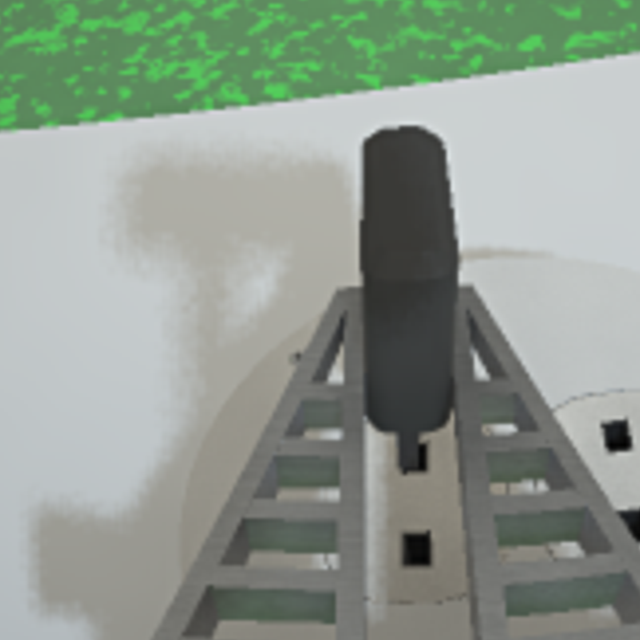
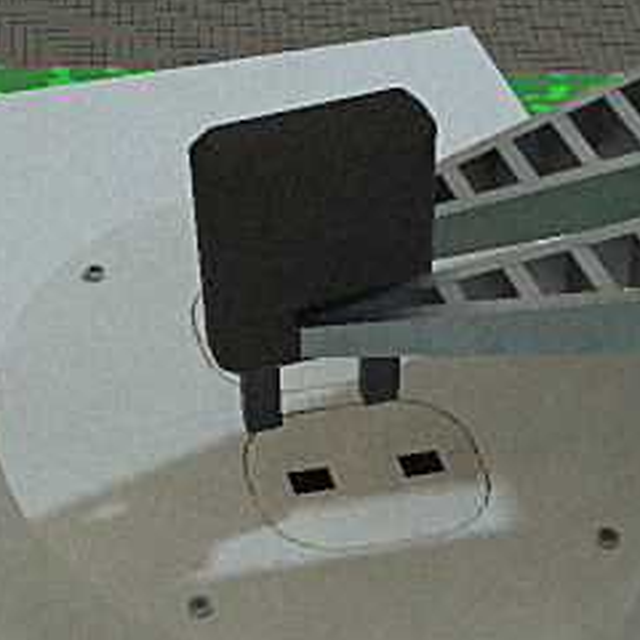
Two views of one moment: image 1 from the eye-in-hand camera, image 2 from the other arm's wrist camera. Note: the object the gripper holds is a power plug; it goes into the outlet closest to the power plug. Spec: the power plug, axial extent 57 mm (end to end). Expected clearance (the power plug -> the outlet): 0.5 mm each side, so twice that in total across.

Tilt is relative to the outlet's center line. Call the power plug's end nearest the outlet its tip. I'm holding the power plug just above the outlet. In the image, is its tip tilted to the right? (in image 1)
No
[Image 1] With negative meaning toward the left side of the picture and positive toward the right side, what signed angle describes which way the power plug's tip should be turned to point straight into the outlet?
+6°
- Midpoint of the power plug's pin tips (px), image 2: [321, 411]
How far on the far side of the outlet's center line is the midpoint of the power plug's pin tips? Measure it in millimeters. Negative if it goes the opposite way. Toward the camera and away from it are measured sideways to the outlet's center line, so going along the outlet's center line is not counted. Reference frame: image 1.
10.8
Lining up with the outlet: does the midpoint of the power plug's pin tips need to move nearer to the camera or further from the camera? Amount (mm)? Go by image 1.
Nearer, 10.8 mm
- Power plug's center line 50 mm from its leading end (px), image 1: [406, 217]
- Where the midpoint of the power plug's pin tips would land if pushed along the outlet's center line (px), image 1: [413, 457]
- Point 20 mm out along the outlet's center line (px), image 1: [406, 454]
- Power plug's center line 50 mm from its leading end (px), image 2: [313, 160]
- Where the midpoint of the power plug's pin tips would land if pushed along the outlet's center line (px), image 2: [312, 481]
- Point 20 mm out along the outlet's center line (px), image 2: [379, 394]
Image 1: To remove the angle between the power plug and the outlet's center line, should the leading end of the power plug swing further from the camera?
Yes
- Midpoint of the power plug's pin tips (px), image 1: [405, 413]
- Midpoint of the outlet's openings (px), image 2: [366, 472]
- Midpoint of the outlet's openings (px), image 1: [415, 502]
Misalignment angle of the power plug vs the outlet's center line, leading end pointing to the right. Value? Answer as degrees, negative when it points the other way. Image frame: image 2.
7
